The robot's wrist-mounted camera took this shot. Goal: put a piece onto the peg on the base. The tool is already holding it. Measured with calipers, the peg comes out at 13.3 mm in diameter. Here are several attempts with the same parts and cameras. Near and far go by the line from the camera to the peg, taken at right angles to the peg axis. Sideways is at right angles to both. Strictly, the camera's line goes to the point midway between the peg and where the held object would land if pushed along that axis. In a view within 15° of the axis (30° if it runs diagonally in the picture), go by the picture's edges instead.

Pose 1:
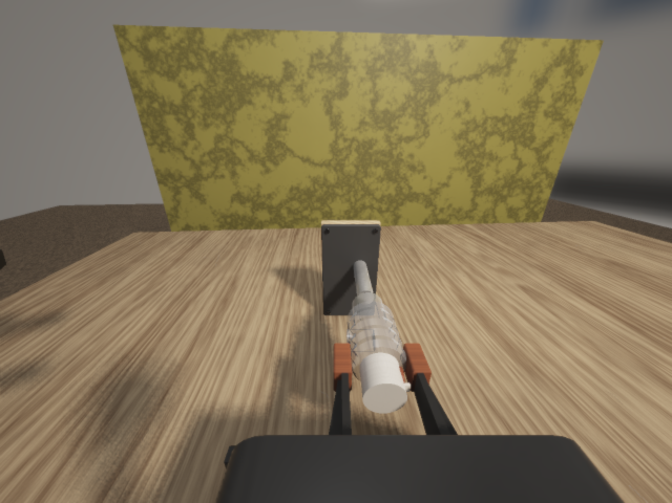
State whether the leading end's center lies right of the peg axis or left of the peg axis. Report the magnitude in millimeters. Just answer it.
0 mm
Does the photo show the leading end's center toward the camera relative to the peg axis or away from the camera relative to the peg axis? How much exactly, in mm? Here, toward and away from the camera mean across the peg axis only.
0 mm
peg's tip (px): [365, 297]
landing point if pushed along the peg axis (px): [365, 297]

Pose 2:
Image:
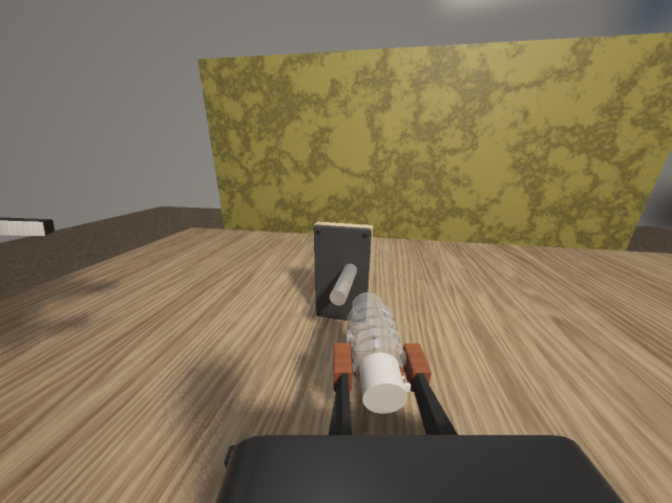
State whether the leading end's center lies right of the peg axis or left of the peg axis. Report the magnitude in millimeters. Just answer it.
right, 23 mm
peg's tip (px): [337, 298]
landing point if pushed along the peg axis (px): [367, 302]

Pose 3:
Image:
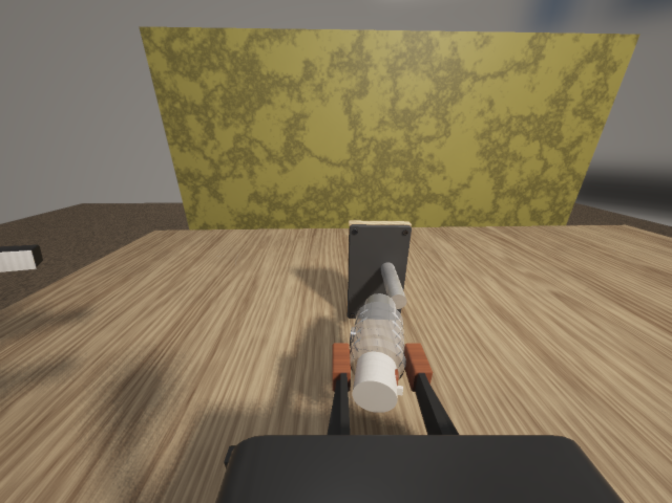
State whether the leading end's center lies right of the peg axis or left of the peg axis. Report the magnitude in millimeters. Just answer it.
left, 14 mm
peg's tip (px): [397, 301]
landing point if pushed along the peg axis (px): [379, 304]

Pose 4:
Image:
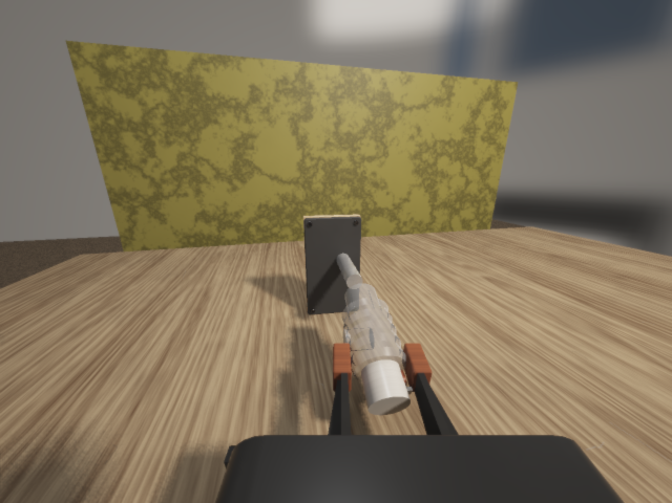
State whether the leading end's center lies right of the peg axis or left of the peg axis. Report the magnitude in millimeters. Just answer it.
left, 1 mm
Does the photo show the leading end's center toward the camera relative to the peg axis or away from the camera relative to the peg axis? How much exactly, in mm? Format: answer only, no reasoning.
away, 1 mm
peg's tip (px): [354, 281]
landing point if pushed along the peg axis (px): [354, 283]

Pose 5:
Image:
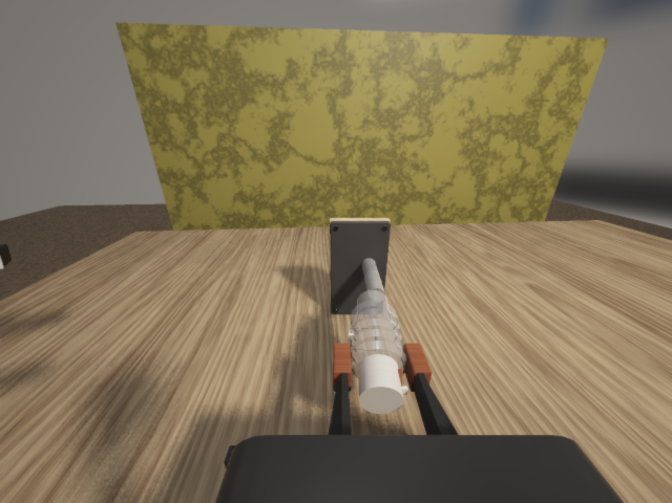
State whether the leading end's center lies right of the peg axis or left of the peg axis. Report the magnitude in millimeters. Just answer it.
left, 5 mm
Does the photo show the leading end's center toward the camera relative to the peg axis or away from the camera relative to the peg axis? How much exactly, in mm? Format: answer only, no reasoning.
0 mm
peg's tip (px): [376, 295]
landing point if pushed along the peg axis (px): [371, 296]

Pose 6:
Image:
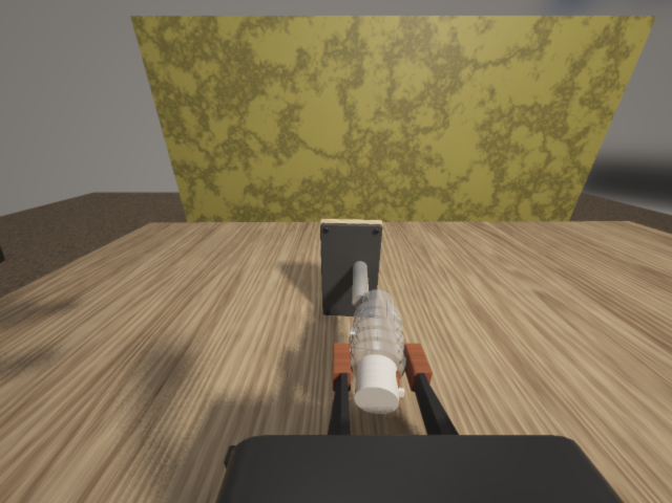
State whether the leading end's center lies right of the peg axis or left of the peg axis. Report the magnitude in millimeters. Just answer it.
right, 13 mm
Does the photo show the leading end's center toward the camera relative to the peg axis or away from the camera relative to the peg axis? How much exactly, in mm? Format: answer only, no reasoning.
toward, 1 mm
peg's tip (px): [360, 302]
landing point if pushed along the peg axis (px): [377, 300]
